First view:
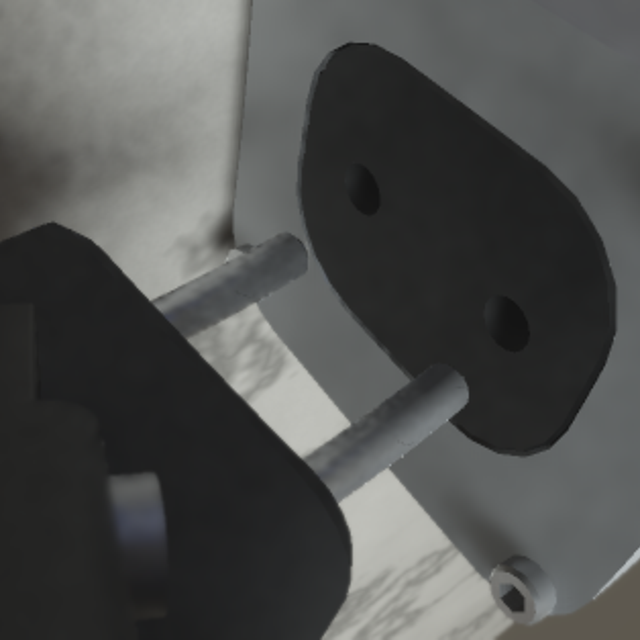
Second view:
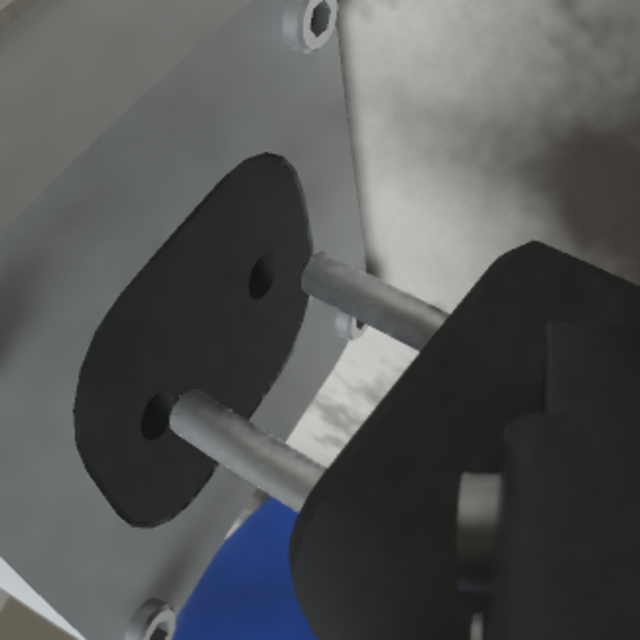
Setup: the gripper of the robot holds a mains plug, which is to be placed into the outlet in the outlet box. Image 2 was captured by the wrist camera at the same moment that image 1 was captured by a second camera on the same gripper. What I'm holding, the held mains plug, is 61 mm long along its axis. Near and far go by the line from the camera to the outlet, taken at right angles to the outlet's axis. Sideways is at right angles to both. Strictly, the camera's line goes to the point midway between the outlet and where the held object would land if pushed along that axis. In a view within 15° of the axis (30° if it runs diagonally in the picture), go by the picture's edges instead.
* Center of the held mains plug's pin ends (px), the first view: [369, 315]
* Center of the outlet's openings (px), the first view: [430, 253]
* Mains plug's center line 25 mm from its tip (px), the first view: [113, 466]
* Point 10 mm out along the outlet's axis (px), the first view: [336, 303]
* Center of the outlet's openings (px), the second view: [211, 342]
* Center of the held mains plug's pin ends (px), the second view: [249, 336]
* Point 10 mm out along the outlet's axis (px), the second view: [295, 376]
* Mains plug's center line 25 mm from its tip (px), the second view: [479, 462]
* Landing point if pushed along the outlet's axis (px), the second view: [201, 316]
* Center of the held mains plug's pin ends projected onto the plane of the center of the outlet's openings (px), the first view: [421, 286]

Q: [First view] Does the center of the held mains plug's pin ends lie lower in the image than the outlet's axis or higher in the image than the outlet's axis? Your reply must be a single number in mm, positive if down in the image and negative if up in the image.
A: +2.2

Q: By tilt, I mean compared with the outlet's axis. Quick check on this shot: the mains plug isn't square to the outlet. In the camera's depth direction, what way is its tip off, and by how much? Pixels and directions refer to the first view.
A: Away from the camera, 4.7°

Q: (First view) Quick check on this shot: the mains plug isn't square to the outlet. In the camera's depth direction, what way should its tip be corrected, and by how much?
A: Toward the camera, 4.7°

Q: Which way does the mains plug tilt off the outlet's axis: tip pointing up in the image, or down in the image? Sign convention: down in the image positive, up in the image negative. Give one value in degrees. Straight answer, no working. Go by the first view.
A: -5.3

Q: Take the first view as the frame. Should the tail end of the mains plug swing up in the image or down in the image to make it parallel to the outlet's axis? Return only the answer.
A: Up
